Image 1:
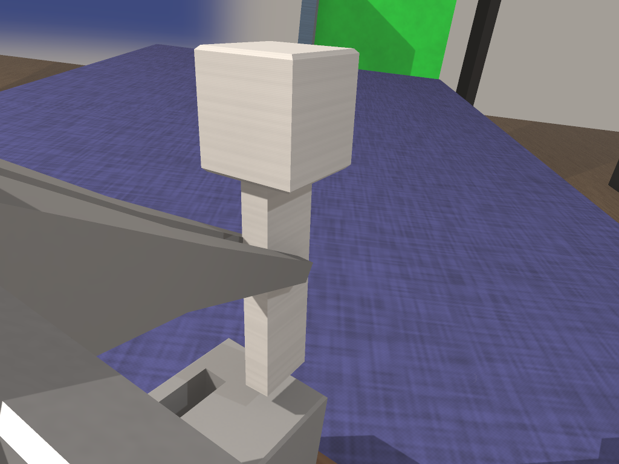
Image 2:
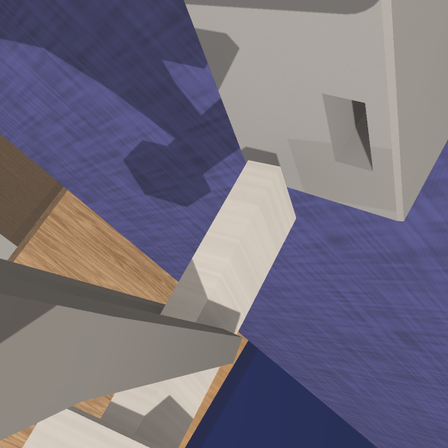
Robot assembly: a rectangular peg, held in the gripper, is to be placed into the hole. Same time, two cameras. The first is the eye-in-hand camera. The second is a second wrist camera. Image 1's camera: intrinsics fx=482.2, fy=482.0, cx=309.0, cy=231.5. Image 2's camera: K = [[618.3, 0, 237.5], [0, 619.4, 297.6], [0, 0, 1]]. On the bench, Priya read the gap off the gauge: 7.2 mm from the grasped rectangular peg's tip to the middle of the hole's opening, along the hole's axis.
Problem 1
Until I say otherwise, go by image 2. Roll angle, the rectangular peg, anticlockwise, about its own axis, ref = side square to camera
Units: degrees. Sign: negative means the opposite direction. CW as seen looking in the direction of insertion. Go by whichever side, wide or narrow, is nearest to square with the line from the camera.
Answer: 29
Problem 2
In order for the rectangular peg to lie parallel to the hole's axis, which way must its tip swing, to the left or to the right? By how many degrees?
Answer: 3 degrees right
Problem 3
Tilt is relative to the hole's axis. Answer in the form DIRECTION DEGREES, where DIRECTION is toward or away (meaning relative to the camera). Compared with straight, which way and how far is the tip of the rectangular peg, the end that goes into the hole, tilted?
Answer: away 3
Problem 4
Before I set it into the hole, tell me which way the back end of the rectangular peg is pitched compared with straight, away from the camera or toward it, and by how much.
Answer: Toward the camera by 3°
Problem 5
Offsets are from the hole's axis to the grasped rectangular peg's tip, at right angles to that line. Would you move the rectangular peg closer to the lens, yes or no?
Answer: Yes
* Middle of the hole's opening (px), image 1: (192, 392)
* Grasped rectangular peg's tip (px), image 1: (276, 372)
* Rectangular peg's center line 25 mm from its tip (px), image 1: (276, 304)
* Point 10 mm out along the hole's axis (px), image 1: (192, 367)
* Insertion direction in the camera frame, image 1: [-0.11, 0.89, 0.45]
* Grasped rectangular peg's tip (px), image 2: (273, 190)
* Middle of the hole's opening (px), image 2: (348, 134)
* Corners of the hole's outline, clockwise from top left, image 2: (322, 93), (365, 102), (373, 171), (335, 161)
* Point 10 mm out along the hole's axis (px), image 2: (326, 171)
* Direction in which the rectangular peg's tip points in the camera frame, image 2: [0.44, -0.83, 0.35]
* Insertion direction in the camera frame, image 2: [0.50, -0.81, 0.30]
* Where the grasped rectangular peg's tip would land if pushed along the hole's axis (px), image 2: (287, 167)
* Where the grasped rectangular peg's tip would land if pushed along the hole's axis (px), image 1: (274, 390)
